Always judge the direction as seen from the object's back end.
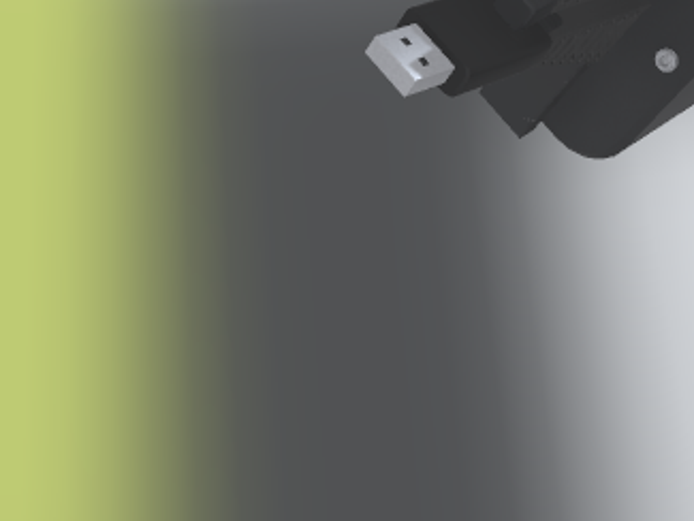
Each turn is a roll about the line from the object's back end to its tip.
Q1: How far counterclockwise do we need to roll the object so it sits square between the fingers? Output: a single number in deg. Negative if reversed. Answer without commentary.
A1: +5
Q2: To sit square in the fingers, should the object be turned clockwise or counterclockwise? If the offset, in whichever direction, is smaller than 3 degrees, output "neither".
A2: counterclockwise
